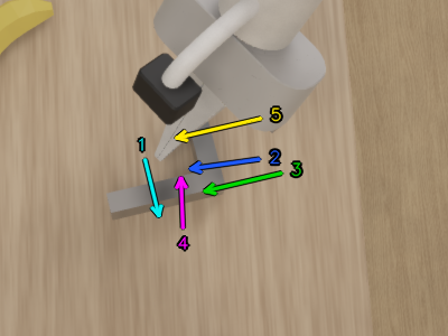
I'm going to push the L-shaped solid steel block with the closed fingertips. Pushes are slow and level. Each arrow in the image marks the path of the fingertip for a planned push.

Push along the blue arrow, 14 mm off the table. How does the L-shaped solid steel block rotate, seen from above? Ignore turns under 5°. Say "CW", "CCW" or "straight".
straight
